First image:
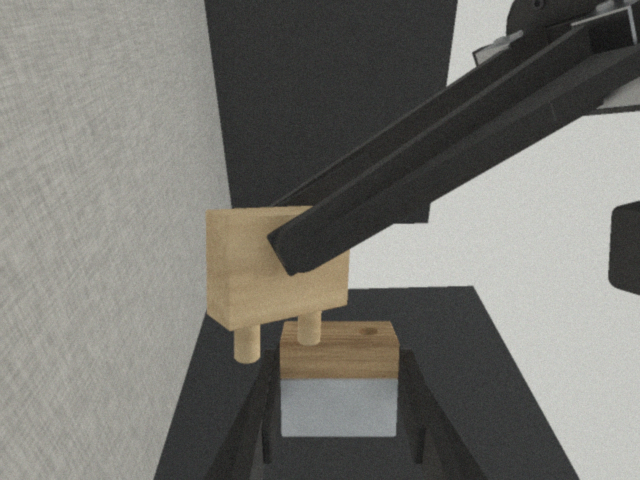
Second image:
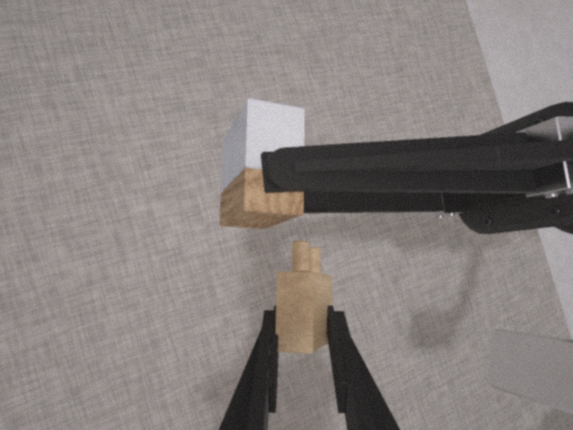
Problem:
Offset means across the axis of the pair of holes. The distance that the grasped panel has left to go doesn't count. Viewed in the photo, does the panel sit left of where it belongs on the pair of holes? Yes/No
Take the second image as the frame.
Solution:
No

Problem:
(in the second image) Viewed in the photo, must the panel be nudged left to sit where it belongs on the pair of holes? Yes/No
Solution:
Yes

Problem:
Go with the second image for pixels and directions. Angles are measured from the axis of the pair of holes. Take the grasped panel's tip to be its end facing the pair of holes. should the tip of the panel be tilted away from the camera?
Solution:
no

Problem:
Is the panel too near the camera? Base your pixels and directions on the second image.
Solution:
No

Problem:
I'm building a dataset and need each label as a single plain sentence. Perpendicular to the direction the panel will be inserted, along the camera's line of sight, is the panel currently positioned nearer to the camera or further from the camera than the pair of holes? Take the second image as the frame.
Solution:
It is positioned further from the camera.

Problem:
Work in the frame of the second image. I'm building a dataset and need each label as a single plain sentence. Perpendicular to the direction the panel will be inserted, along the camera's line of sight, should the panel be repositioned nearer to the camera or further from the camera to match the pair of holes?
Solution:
It should be repositioned nearer to the camera.
